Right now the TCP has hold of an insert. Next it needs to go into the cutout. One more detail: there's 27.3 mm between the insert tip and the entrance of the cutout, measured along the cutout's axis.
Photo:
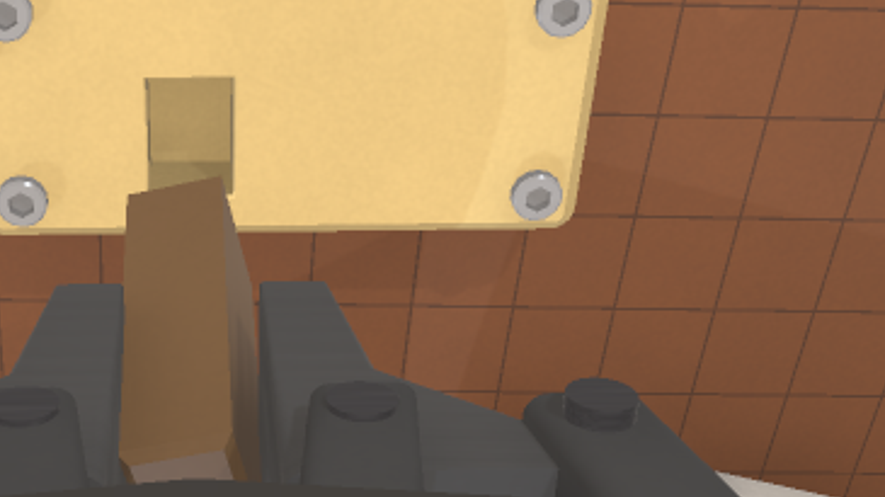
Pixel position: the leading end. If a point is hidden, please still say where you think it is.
(191, 236)
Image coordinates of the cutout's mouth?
(190, 139)
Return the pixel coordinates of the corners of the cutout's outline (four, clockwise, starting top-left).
(145, 79), (233, 78), (233, 195), (149, 196)
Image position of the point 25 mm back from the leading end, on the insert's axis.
(193, 423)
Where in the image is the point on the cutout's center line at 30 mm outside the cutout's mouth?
(193, 268)
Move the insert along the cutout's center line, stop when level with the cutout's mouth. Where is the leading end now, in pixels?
(189, 123)
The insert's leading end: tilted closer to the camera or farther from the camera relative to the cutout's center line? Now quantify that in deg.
closer, 9°
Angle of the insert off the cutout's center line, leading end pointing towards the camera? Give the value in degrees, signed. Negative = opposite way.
9
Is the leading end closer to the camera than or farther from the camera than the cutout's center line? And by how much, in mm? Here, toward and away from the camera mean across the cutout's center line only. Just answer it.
closer, 1.9 mm
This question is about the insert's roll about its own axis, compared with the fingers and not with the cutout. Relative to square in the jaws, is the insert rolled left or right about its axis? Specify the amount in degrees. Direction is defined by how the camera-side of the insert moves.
left, 13°
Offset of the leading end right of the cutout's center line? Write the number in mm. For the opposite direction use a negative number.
-0.1
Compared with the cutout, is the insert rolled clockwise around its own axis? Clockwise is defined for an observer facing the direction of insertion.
no
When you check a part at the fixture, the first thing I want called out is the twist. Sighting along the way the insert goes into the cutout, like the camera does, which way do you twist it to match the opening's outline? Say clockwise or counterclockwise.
clockwise
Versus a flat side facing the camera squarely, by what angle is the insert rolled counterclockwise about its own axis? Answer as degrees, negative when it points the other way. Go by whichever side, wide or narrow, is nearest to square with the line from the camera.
13
